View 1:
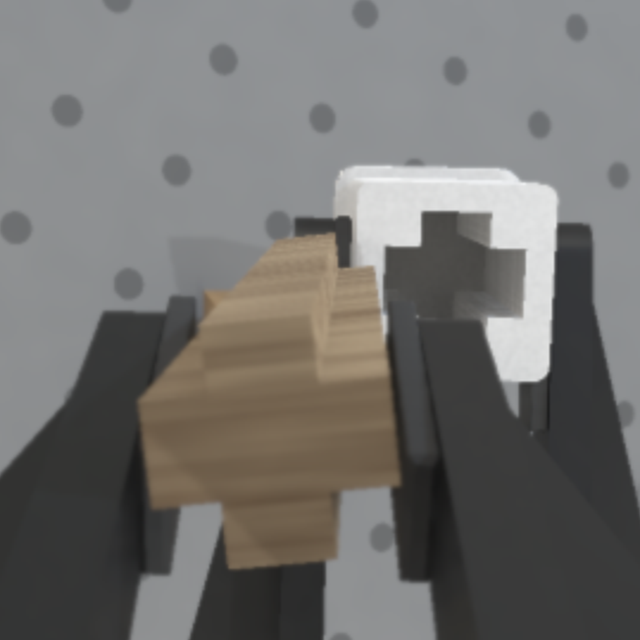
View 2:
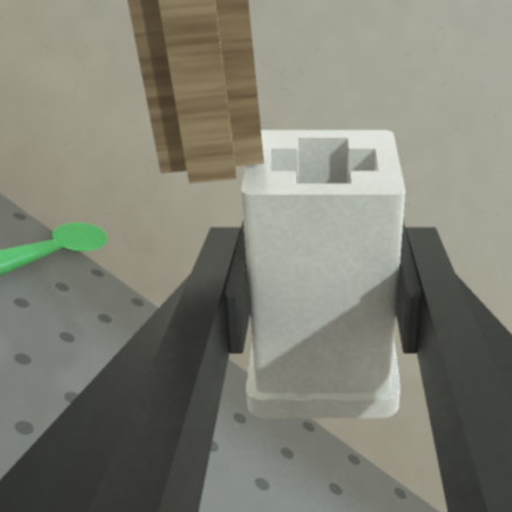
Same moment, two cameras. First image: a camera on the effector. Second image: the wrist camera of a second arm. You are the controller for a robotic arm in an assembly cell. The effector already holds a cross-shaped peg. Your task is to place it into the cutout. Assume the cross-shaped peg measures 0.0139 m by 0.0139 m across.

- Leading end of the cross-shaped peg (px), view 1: (313, 300)
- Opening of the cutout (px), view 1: (454, 282)
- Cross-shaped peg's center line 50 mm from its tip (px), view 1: (292, 367)
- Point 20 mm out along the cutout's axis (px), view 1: (476, 299)
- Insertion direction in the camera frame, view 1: [0.03, -0.15, 0.99]
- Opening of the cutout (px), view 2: (323, 159)
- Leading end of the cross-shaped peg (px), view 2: (212, 158)
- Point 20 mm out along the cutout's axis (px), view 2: (323, 12)
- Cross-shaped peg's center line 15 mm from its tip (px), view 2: (197, 49)
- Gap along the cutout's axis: 1.1 mm
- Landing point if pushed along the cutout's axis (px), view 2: (213, 166)
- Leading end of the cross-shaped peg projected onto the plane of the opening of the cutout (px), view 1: (313, 299)
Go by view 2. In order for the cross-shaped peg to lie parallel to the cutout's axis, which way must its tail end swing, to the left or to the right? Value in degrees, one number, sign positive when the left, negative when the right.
-2.5
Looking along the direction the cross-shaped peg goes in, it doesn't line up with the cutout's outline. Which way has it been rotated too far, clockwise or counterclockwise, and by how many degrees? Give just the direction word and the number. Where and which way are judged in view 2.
counterclockwise 7.7
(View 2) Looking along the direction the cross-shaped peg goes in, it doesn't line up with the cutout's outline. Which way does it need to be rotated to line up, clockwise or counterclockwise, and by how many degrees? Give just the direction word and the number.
clockwise 7.7
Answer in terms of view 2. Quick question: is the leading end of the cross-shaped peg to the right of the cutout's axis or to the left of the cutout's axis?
Left
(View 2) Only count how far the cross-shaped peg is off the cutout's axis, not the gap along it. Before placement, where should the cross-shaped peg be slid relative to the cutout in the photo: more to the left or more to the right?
It should be slid more to the right.
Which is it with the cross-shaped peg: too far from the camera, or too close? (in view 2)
Too close to the camera, 0.9 mm.
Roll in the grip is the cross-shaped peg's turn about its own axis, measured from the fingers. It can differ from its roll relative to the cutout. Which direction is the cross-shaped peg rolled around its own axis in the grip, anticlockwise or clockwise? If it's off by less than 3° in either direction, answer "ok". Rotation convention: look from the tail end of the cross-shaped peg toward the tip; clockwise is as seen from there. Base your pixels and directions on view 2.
Anticlockwise
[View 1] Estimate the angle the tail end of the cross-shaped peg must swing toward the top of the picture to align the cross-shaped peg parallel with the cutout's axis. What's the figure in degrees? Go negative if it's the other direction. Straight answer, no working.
+0.4
